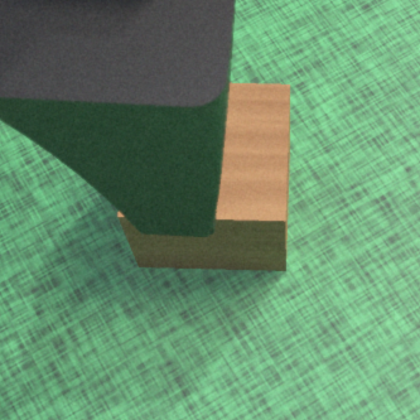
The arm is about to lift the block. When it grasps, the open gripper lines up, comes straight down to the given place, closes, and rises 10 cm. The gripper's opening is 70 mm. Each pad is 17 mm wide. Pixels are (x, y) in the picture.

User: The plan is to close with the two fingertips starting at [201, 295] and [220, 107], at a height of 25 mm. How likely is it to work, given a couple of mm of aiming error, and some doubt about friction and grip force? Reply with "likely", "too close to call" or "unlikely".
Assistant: too close to call
